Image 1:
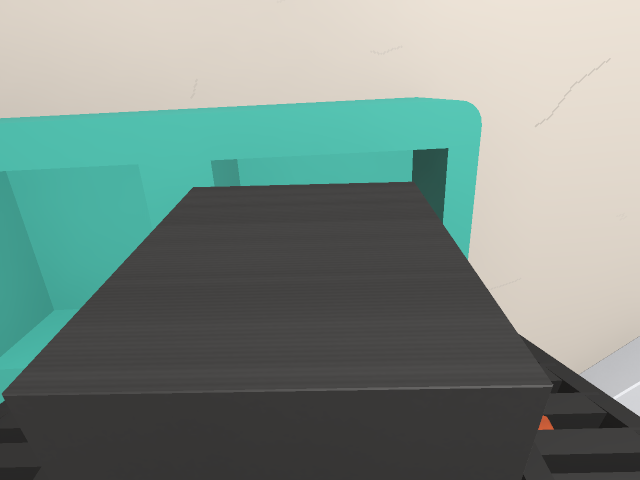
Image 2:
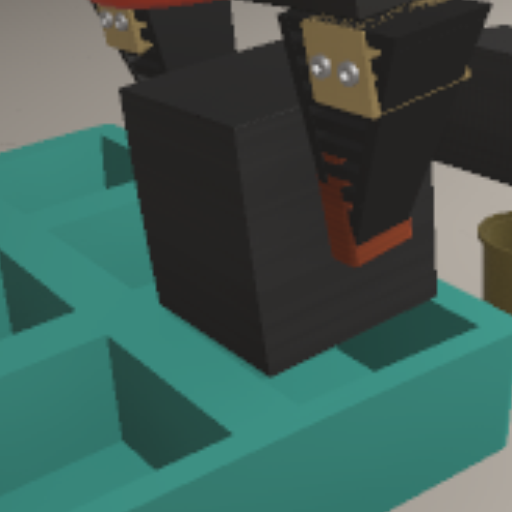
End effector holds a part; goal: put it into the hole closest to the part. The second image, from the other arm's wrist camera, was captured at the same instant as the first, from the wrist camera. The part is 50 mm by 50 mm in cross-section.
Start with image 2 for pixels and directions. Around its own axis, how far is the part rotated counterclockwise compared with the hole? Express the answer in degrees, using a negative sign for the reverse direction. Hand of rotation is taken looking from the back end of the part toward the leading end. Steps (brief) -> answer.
Across its leading end, its midline runs from (210, 338) to (372, 264)
Matched to the hole, that would run from (211, 339) to (370, 264)
So it's rolled about 1° clockwise
So: -1

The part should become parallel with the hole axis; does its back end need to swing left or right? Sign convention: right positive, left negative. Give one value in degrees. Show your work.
Leading end at (294, 299)
50 mm back along its center line: (272, 110)
If it were straight, that would be at (292, 107)
The difference has a component of 20.5 px left
At about 4.44 px/mm, that's 20.5 / 4.44 = 4.6 mm
Its back end leans asin(4.6 / 50) = 5° that way, so its leading end points right
So: +5

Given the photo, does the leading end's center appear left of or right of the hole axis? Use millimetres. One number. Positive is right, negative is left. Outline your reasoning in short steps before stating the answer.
Leading end at (294, 299), hole at (320, 317)
Gap along the axis ≈ 3.2 mm
Pushed straight in, it lands at (294, 310)
Its miss has a component of 25.1 px left
Scale that way ≈ 4.02 px/mm
Offset = 25.1 / 4.02 = 6.2 mm
So: -6.2

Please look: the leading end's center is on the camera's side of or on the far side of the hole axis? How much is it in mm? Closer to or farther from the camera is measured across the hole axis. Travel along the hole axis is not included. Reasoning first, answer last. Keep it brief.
Image 2: leading end at (294, 299), hole at (320, 317)
Image 1: leading end at (307, 278), hole at (333, 262)
Let g be the gap along the axis, d the offset away from image 2's camera, and s the offset to the right in image 2
s ≈ -6.3 mm
In image 2 it looks 4.7 mm out along the axis: 0.88 g + 0.48 d + 0.01 s = 4.7
In image 1 it looks 3.0 mm out along the axis: 0.42 g - 0.62 d - 0.66 s = 3.0
Solving: g = 3.2 mm, d = 4.0 mm
So: 4.0 mm to the far side

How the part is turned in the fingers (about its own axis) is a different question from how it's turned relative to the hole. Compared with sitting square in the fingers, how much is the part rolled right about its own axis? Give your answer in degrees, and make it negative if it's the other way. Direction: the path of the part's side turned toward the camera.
-1

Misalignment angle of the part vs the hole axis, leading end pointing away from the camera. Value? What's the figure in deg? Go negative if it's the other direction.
+1
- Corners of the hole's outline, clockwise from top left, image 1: (210, 160), (448, 148), (433, 345), (240, 356)
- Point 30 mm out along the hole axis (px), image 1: (343, 329)
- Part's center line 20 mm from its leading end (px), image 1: (304, 329)
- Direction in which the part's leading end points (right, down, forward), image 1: [0.00, -0.45, 0.89]
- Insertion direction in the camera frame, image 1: [-0.03, -0.36, 0.93]
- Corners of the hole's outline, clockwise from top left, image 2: (165, 312), (337, 251), (480, 326), (298, 405)
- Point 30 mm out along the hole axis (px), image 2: (320, 206)
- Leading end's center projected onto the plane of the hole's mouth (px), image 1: (307, 272)

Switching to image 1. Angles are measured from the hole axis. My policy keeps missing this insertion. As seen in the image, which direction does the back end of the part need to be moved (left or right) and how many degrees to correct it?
Right, 2 degrees

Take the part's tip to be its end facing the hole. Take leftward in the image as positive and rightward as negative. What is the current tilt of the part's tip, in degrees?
-2°

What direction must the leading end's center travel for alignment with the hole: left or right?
Right

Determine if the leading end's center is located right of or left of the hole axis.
Left
